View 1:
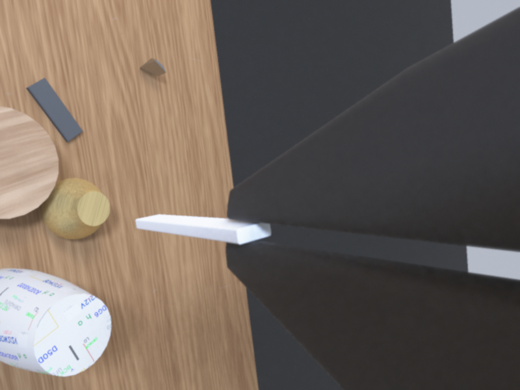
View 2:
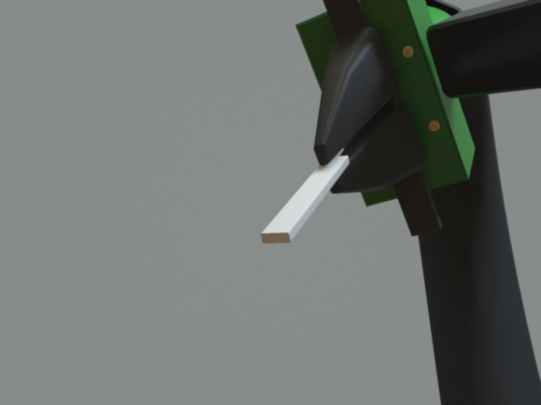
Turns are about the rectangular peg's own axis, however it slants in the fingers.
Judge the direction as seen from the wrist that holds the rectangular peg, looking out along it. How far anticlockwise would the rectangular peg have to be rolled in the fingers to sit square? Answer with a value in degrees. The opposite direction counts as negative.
-12

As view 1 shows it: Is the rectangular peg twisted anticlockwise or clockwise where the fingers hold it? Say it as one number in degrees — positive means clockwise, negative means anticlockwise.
-12

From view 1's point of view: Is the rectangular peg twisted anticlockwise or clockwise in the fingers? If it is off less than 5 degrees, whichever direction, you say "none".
Anticlockwise
